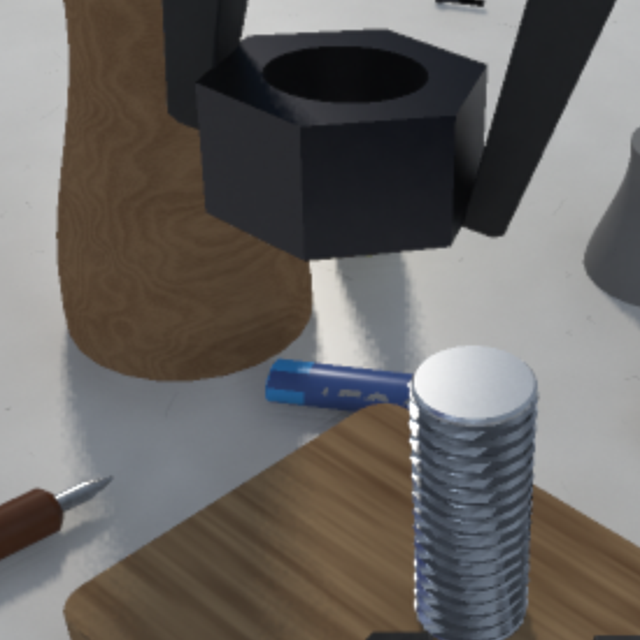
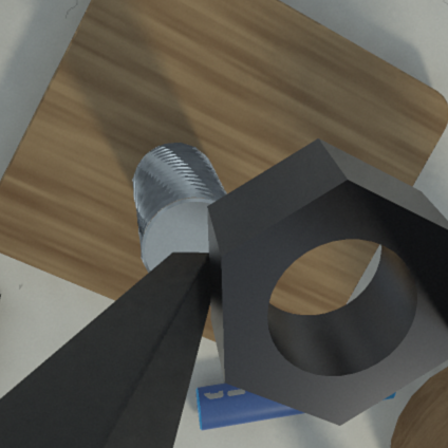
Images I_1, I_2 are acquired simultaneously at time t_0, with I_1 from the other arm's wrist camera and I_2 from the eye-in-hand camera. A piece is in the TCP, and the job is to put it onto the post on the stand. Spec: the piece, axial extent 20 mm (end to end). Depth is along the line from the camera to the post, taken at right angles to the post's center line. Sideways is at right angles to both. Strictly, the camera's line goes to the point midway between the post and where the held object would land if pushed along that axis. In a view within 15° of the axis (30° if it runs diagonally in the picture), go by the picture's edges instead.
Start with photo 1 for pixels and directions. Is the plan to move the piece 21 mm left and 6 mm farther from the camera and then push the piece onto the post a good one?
No. That move goes the wrong way. Tilt the piece's tail end 2° left and 6° closer to the camera, pivoting on its leading end. Move the piece 21 mm right and 6 mm farther from the camera. Then guide it straight on.
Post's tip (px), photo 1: (474, 381)
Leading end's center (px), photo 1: (347, 201)
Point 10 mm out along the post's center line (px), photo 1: (474, 335)
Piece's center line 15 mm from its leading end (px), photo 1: (346, 108)
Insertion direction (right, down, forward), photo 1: [-0.02, 0.73, 0.69]
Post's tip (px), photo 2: (194, 248)
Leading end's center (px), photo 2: (315, 254)
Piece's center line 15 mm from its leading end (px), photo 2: (335, 293)
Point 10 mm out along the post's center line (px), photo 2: (199, 263)
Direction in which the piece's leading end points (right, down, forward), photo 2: [-0.22, -0.36, 0.91]
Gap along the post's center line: 40 mm
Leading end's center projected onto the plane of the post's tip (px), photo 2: (275, 196)
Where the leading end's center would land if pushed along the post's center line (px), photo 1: (359, 402)
